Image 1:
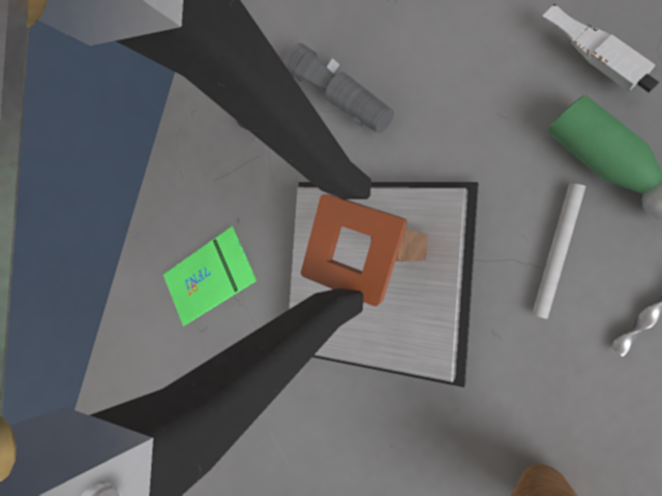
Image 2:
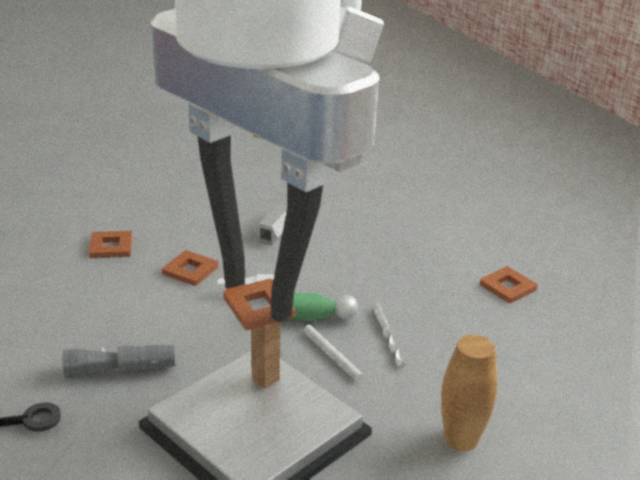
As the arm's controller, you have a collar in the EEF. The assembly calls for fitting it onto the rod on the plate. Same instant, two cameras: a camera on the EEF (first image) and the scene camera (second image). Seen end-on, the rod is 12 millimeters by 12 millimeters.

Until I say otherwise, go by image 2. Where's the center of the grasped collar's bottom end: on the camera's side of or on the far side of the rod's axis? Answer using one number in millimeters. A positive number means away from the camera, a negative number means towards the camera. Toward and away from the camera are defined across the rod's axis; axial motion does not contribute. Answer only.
-6.7
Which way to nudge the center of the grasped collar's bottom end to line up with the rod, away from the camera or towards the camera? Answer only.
away
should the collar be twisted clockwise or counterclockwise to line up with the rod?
counterclockwise
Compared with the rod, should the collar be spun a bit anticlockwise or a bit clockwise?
anticlockwise
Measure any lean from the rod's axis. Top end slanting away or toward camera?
toward
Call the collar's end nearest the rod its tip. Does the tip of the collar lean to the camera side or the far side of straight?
It leans to the far side, by 5°.
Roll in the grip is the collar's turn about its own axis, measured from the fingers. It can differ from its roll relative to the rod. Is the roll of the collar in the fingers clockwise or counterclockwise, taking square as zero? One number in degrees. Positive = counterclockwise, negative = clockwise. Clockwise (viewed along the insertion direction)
-15
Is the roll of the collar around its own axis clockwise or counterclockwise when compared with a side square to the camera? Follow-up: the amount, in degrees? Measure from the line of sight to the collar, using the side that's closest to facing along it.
30 degrees counterclockwise
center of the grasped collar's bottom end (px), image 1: (354, 247)
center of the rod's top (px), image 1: (385, 243)
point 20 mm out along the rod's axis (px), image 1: (367, 242)
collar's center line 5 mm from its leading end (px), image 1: (348, 249)
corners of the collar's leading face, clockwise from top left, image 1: (327, 193), (408, 219), (382, 304), (306, 273)
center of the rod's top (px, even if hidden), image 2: (265, 316)
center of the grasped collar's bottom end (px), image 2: (258, 307)
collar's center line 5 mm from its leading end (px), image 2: (259, 300)
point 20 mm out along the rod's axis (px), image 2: (266, 287)
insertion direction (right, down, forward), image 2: [-0.04, 0.85, 0.52]
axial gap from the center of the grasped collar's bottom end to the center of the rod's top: 11.2 mm
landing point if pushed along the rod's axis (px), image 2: (258, 323)
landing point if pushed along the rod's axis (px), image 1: (365, 248)
